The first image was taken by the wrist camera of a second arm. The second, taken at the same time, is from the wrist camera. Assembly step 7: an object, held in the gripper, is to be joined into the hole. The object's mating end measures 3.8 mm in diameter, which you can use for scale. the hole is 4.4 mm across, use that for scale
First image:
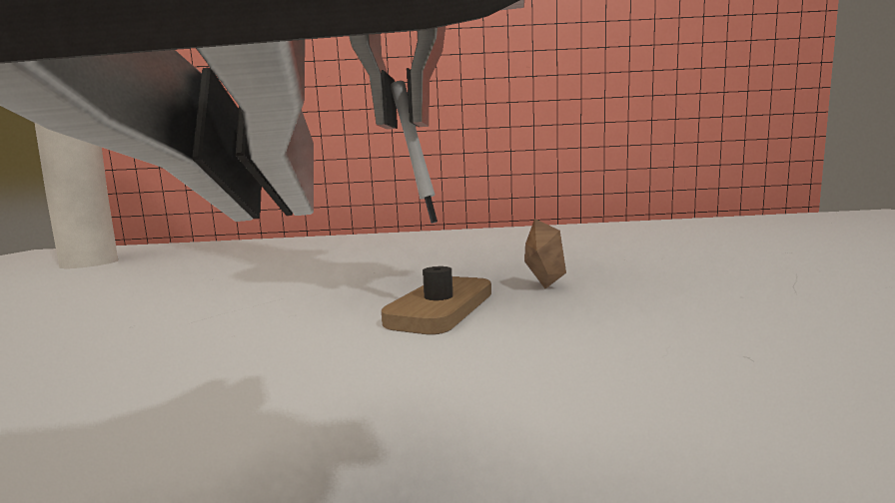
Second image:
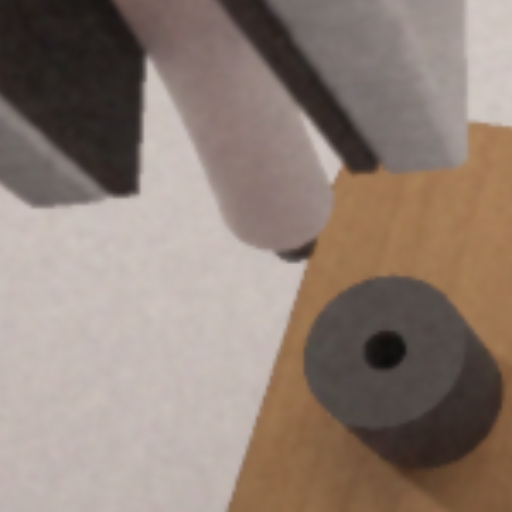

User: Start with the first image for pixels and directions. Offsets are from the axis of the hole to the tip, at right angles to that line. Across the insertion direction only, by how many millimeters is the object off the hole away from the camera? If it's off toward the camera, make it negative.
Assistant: -1.0 mm

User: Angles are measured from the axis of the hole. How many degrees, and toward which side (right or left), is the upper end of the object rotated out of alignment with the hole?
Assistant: 11.9° to the left

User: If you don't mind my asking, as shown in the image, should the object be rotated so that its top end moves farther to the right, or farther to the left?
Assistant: Its top end should move 11.9° farther to the right.

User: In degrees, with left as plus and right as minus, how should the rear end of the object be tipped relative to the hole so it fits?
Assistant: -11.9°

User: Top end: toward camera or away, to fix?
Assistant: toward

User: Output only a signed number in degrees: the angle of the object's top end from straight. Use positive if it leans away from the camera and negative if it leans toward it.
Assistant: 12.1
